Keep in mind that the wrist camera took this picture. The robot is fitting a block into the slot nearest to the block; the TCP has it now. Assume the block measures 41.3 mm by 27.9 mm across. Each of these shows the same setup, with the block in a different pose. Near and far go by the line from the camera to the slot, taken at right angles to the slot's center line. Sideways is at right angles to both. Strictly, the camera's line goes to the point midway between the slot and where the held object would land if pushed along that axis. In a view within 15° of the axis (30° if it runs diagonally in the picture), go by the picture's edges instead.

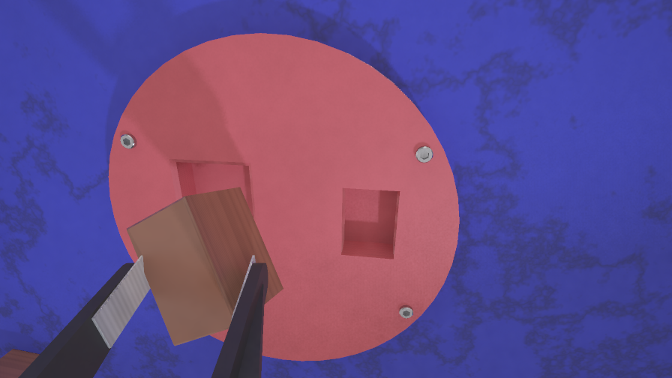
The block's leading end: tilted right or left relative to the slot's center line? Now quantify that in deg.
Right, 18°
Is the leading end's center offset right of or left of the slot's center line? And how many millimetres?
Right, 16 mm
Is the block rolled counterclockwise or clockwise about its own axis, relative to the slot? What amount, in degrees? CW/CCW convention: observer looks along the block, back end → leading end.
Counterclockwise, 29°
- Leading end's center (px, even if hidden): (235, 249)
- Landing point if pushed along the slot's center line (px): (261, 216)
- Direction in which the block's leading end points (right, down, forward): [0.33, -0.11, 0.94]

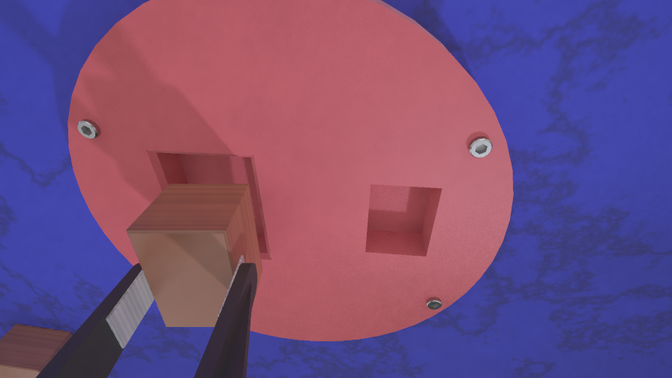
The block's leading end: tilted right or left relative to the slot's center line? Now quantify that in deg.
Left, 2°
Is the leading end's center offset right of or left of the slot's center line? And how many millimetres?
Right, 5 mm
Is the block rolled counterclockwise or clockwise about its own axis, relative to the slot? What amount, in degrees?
0°
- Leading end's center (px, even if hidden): (220, 229)
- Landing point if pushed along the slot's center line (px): (228, 216)
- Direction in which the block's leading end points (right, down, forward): [0.00, -0.50, 0.87]

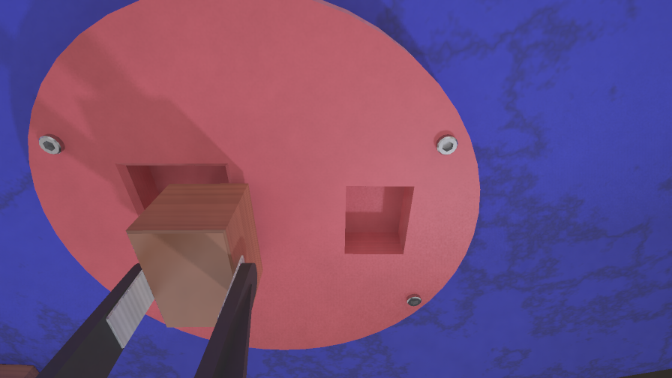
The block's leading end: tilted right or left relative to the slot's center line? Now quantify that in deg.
Right, 2°
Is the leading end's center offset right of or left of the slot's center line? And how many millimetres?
Right, 11 mm
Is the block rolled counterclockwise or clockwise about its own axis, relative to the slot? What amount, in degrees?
0°
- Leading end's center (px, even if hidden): (220, 229)
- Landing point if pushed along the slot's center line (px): (223, 223)
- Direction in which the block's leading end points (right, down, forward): [0.00, -0.50, 0.87]
